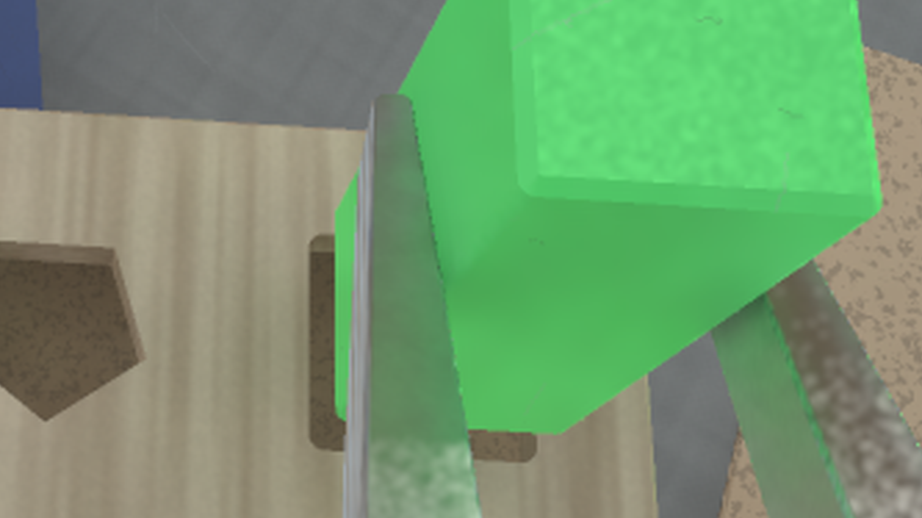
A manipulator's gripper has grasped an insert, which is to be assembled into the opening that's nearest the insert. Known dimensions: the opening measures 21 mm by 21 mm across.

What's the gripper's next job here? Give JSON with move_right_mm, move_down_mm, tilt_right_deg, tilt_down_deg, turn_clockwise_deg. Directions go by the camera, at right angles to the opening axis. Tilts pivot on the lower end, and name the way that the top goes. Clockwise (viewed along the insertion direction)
{"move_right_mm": -0.4, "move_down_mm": 0.2, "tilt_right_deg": 0, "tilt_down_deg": 0, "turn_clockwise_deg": 0}

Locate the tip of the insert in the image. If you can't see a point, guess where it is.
(446, 319)

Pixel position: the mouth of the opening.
(420, 345)

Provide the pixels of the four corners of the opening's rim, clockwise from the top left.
(308, 232), (527, 246), (537, 463), (308, 449)

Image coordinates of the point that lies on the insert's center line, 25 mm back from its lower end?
(528, 224)

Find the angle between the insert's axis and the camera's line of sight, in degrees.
22

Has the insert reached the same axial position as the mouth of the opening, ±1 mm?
No

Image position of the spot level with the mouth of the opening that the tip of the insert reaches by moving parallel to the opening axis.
(424, 343)

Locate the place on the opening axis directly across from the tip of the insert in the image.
(441, 321)

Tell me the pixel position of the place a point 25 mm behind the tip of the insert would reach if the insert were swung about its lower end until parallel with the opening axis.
(529, 225)
